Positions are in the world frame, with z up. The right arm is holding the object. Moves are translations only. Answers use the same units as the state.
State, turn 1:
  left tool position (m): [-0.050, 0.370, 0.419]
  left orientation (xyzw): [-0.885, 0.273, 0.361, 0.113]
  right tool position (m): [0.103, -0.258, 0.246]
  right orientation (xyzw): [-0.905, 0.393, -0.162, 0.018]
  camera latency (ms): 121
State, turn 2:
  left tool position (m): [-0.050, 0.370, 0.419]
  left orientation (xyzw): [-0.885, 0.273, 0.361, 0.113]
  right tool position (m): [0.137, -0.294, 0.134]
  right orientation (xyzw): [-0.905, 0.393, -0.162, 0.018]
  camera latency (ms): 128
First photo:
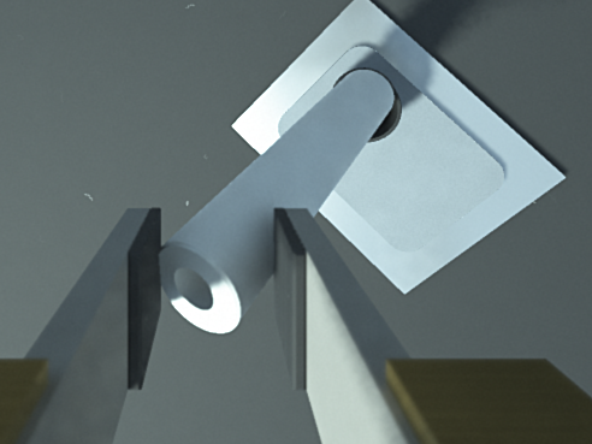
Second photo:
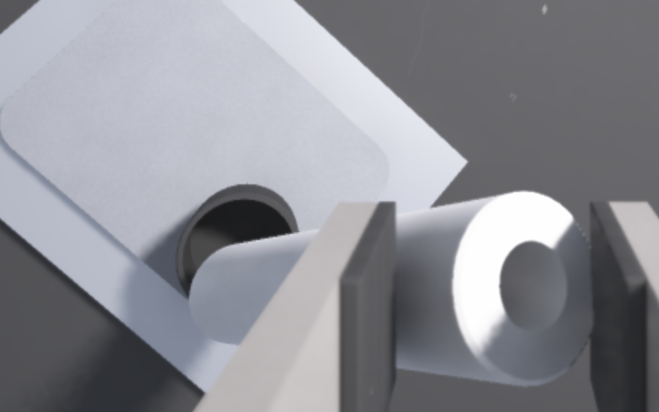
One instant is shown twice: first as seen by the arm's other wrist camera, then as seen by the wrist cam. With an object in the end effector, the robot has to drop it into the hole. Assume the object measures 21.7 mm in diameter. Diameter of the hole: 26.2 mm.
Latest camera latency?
128 ms
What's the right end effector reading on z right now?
0.134
